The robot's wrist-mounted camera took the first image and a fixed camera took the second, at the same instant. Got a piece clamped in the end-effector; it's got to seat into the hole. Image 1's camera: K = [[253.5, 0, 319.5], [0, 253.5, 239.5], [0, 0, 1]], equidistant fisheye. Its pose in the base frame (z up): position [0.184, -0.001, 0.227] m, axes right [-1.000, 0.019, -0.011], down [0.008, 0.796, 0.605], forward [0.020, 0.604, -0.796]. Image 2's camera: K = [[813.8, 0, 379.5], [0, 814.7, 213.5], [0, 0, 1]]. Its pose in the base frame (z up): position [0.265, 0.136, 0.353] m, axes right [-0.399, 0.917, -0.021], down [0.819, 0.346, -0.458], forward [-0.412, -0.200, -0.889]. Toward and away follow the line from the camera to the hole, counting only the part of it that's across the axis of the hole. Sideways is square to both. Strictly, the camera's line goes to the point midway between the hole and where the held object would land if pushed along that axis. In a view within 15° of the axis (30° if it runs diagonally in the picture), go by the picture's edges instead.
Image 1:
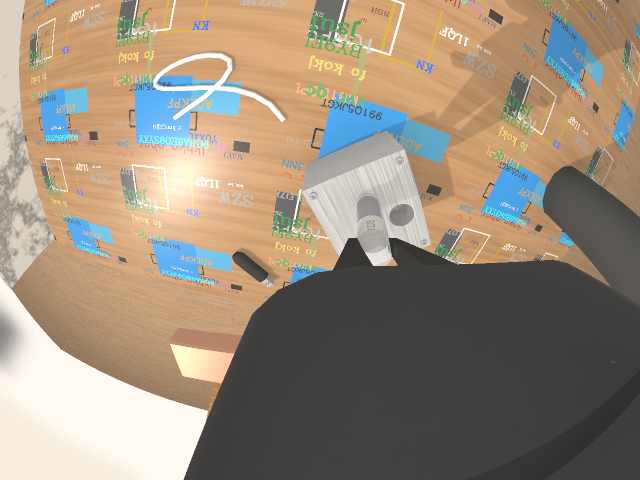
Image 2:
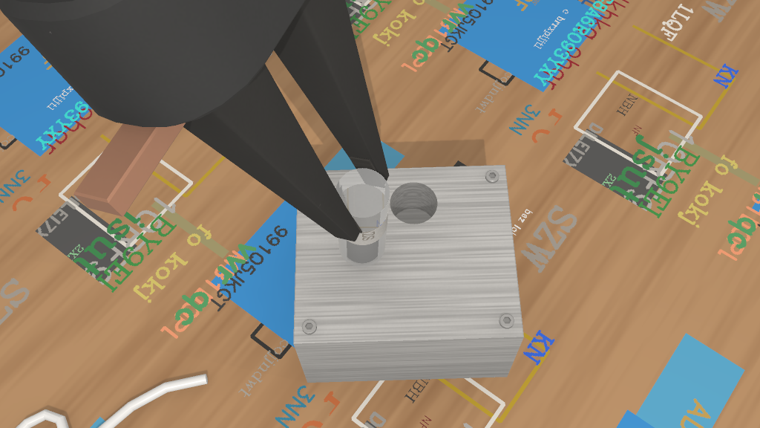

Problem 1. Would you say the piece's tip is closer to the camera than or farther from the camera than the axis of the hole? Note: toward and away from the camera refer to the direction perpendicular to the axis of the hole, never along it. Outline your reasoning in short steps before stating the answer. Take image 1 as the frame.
Image 1: leading end at [367, 203], hole at [401, 215]
Image 2: leading end at [362, 246], hole at [413, 202]
Let g be the gap along the axis, d the offset away from image 1's camera, and s the offset to the right in image 1
s ≈ -18.0 mm
In image 1 it looks -15.7 mm out along the axis: 0.58 g + 0.81 d + 0.07 s = -15.7
In image 2 it looks -18.0 mm across the axis (right is positive): 1.0 d - 0.09 s = -18.0
Solving: g = 2.5 mm, d = -19.6 mm
So: closer
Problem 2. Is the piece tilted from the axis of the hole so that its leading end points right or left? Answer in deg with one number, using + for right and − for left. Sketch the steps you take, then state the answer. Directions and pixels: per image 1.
Leading end at [367, 203]
30 mm back along its center line: [372, 234]
If it were straight, that would be at [375, 231]
The difference has a component of 4.8 px left
At about 1.85 px/mm, that's 4.8 / 1.85 = 2.6 mm
Its back end leans asin(2.6 / 30) = 5° that way, so its leading end points right
So: 5
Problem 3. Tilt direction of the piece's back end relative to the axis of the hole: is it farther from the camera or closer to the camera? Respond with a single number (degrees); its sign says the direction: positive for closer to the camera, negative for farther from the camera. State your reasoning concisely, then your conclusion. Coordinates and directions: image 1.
Leading end at [367, 203]
30 mm back along its center line: [372, 234]
If it were straight, that would be at [375, 231]
The difference has a component of 1.9 px farther from the camera
At about 1.49 px/mm, that's 1.9 / 1.49 = 1.3 mm
Its back end leans asin(1.3 / 30) = 2° that way, so its leading end points closer to the camera
So: -2
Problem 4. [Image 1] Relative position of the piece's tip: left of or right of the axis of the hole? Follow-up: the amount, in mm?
left, 18.0 mm
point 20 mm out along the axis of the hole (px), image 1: [409, 232]
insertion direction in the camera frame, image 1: [0.01, -0.60, 0.80]
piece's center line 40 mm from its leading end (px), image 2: [362, 202]
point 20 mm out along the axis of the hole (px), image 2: [414, 176]
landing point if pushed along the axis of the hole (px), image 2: [362, 249]
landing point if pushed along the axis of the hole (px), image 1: [367, 202]
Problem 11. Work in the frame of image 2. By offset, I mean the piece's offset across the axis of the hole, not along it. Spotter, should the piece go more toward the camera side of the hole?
No
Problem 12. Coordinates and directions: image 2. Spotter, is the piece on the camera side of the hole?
Yes
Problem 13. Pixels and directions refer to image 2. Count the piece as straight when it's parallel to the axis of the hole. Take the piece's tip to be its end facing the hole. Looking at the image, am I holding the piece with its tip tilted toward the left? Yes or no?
Yes
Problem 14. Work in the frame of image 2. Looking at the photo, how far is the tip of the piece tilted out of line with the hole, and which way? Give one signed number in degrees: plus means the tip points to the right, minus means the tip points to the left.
-2°
